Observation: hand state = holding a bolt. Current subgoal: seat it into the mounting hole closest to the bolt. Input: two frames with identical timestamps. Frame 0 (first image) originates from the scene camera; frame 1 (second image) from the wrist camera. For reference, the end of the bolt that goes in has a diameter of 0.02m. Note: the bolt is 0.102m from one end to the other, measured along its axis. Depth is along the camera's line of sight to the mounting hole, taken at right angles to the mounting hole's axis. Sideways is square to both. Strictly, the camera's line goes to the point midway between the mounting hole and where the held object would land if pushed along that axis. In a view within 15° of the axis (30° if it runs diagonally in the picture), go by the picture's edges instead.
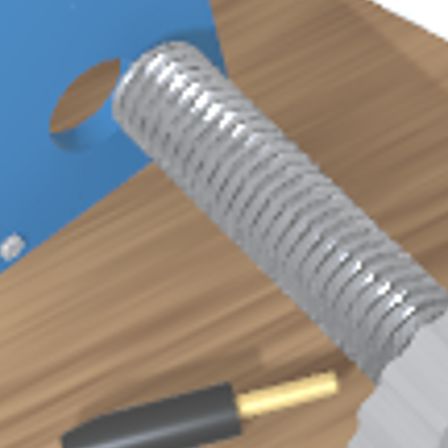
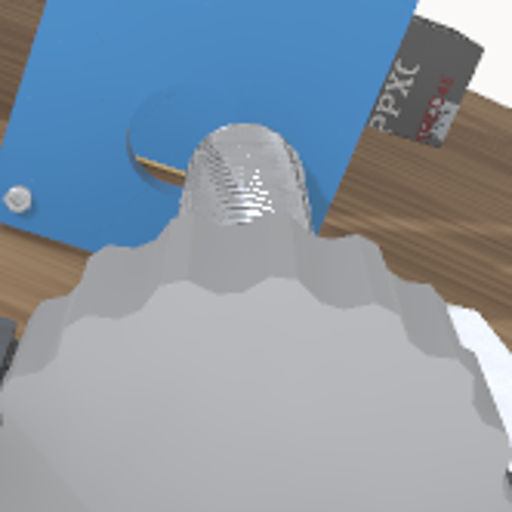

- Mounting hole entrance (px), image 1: (95, 105)
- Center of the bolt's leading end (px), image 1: (154, 84)
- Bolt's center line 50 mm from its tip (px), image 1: (324, 252)
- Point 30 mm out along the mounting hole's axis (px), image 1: (198, 204)
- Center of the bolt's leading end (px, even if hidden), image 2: (244, 177)
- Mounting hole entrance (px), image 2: (186, 141)
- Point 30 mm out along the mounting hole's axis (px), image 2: (180, 201)
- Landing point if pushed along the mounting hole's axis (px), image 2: (244, 172)
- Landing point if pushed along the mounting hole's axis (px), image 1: (146, 76)
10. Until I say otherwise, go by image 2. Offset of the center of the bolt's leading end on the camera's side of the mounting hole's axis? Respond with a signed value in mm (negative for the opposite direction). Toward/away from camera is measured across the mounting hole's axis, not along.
-5
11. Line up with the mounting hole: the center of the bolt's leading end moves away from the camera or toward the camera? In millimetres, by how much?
Toward, 5 mm
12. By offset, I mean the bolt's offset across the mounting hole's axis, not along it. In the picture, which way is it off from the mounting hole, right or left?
right
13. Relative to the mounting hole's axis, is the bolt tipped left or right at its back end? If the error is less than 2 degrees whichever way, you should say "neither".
neither
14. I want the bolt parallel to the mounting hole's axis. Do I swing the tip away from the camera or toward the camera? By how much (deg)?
Toward, 1.1 degrees
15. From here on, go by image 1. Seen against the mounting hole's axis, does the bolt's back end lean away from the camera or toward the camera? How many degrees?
Toward, 1.1 degrees
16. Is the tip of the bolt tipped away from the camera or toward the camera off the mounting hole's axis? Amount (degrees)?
Away, 1.1 degrees
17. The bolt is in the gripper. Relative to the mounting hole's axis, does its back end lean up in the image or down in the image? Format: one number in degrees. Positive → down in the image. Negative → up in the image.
1.3
